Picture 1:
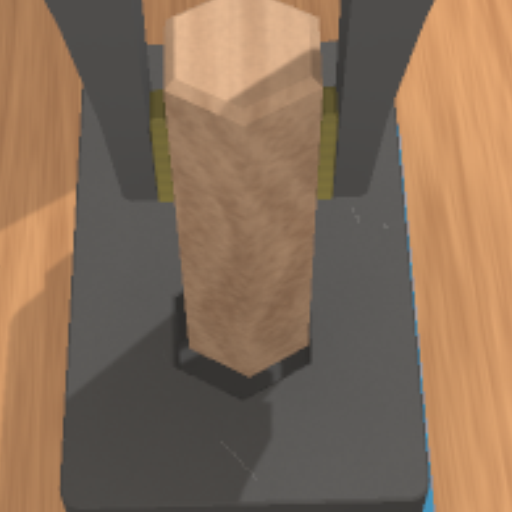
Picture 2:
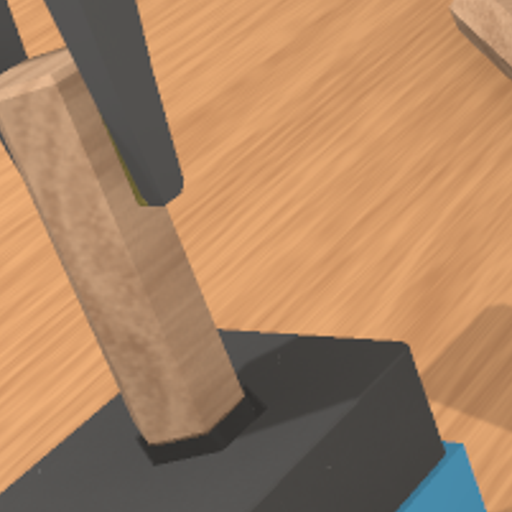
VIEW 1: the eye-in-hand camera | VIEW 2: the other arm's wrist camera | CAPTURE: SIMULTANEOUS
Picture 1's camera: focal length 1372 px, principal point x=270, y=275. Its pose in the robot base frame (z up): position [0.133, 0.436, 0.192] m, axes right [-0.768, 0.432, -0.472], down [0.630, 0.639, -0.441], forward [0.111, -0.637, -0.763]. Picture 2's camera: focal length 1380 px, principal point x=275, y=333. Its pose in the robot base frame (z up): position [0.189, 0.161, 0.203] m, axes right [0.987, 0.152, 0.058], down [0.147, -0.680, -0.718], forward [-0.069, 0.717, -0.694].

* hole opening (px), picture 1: x=241, y=328
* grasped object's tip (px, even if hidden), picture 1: x=248, y=320
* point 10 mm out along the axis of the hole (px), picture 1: x=240, y=294
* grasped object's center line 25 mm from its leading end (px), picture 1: x=246, y=227
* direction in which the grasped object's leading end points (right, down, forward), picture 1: [0.00, 0.51, 0.86]
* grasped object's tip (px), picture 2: x=190, y=414
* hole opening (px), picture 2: x=200, y=423
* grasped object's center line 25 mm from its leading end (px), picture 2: x=133, y=282
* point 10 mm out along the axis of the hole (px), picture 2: x=177, y=371
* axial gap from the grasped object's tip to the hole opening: 2 mm
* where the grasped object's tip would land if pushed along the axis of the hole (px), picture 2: x=194, y=423
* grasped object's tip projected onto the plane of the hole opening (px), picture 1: x=248, y=326
